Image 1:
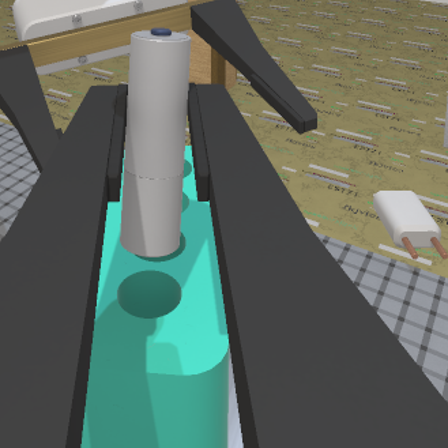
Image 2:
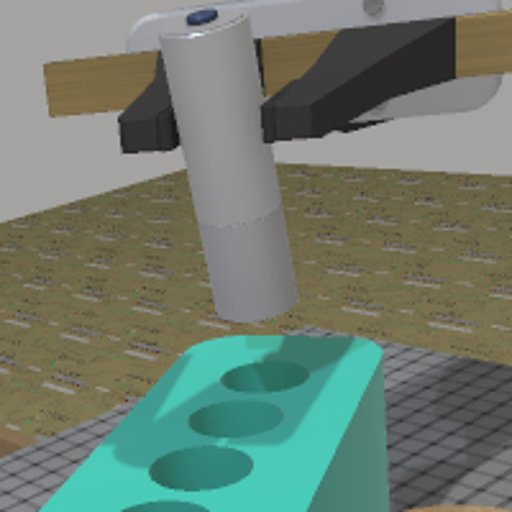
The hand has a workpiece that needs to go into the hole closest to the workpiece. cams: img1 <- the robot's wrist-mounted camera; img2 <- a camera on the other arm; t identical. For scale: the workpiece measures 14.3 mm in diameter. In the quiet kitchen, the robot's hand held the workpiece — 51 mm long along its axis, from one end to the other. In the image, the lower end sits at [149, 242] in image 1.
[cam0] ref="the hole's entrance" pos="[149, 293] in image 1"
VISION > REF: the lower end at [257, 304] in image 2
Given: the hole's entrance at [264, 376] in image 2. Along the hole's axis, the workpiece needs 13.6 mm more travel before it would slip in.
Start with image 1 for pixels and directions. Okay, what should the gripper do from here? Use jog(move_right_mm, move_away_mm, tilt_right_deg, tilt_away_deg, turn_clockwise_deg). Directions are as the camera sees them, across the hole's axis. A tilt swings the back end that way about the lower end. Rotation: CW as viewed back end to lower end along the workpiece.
jog(-0.3, -0.3, -4, -9, 0)
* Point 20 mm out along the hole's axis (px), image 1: [148, 219]
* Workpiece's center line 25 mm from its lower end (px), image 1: [155, 139]
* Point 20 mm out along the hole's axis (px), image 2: [256, 269]
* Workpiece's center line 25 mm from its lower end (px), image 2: [231, 171]
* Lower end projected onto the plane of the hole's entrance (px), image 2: [263, 377]
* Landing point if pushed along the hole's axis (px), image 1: [150, 292]

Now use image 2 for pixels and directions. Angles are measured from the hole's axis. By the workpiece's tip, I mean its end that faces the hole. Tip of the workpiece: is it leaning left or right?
Right.
